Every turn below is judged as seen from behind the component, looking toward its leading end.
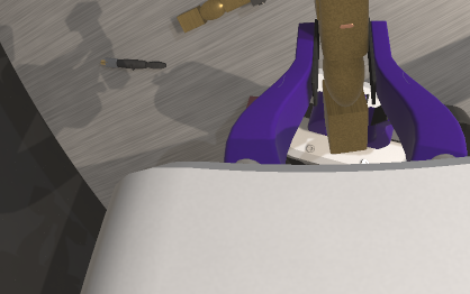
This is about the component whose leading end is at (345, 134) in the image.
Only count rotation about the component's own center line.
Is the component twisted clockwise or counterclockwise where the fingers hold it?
Counterclockwise

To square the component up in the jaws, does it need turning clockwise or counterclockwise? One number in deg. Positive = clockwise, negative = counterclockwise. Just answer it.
8
